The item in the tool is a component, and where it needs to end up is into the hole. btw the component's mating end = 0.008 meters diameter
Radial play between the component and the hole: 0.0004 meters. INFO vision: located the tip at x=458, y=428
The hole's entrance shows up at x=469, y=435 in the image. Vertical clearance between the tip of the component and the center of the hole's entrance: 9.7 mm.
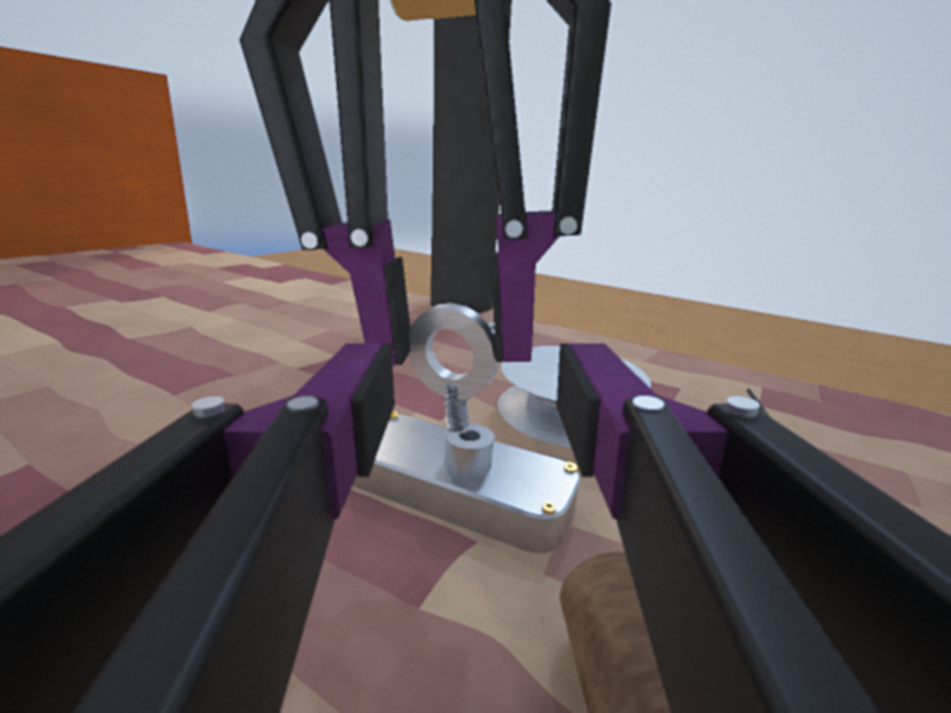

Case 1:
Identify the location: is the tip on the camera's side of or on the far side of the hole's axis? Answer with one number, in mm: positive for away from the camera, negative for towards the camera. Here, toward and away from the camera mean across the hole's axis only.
-12.3

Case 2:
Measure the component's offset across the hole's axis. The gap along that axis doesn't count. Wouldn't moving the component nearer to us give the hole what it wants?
No

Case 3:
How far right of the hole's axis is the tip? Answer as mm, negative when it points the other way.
-4.3

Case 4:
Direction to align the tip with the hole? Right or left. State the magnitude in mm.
4.3 mm right

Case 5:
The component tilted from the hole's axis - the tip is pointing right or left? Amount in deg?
6.5 degrees right

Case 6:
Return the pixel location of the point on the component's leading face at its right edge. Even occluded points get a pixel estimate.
x=469, y=428

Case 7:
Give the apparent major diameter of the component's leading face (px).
21

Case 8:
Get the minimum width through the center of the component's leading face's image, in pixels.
10

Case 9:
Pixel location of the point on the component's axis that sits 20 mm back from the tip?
x=454, y=377

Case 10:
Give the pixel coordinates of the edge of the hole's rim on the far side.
x=469, y=429

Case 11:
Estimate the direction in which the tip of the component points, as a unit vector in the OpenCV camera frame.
[0.06, 0.93, 0.36]

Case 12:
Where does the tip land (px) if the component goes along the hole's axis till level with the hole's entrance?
x=457, y=452

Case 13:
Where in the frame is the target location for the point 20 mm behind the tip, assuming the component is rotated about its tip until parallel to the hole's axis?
x=460, y=377

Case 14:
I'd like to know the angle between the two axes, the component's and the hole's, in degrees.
6.5
